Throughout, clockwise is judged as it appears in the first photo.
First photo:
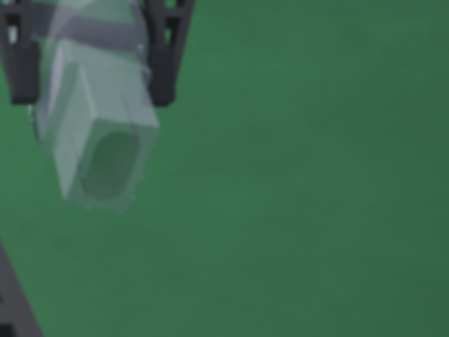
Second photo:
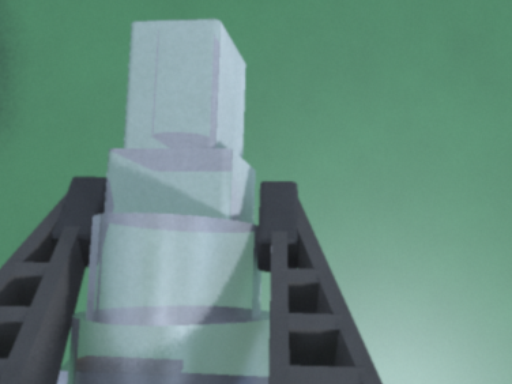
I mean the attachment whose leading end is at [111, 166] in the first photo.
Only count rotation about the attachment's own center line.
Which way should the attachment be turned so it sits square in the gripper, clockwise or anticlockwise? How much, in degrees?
anticlockwise, 9°
